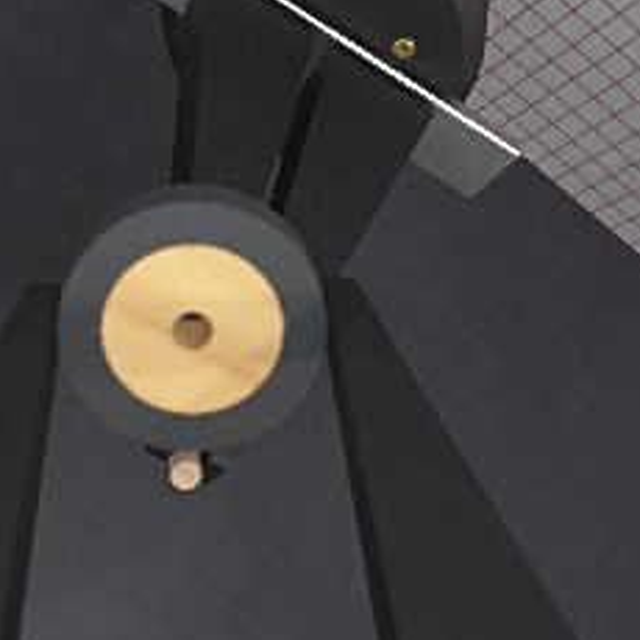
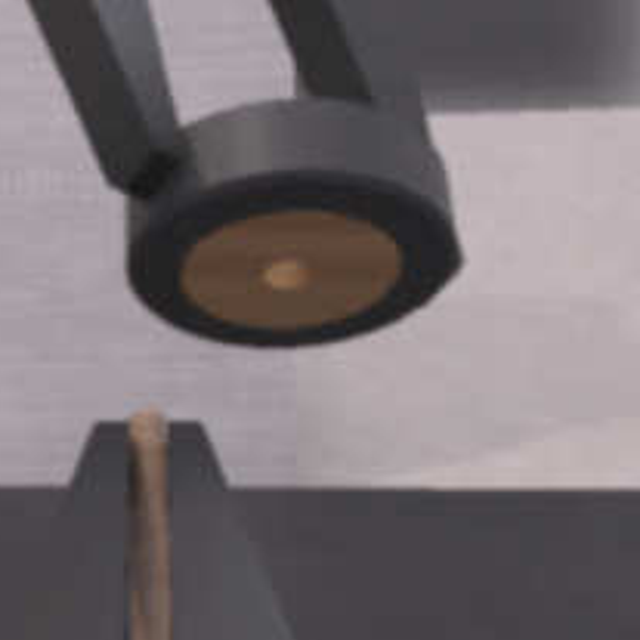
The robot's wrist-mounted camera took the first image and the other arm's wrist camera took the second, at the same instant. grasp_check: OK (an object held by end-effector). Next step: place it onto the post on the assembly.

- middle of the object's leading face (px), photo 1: (191, 303)
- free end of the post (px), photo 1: (186, 475)
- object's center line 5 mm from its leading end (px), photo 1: (192, 317)
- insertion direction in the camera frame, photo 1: [-0.07, -0.23, 0.97]
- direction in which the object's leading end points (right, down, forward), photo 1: [-0.01, -0.26, 0.97]
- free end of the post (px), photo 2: (146, 417)
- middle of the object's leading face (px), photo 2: (289, 275)
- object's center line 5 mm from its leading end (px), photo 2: (287, 237)
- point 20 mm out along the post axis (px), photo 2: (141, 279)
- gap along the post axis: 6 mm
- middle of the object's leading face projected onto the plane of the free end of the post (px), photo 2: (294, 323)
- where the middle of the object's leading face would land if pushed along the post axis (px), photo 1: (189, 289)
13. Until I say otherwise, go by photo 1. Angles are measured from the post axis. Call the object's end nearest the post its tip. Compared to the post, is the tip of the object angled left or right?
Right.
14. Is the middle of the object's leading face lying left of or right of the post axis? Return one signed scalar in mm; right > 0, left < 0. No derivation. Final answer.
4
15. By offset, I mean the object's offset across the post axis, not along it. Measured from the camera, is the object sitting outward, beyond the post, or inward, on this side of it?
Inward
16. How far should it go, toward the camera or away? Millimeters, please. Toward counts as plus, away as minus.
-30 mm
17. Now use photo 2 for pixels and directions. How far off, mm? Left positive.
-18 mm
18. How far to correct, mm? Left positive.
18 mm
